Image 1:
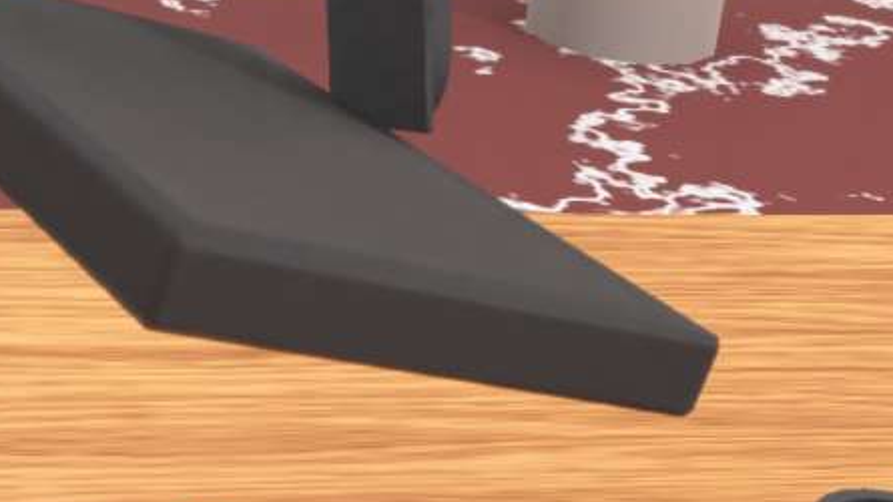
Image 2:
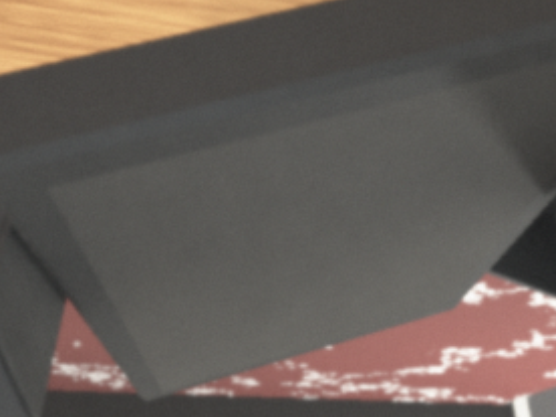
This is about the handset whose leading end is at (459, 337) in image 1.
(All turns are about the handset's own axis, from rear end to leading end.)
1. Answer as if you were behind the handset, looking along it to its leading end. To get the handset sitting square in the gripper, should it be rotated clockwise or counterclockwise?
Clockwise
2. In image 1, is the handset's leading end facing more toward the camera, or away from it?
Toward
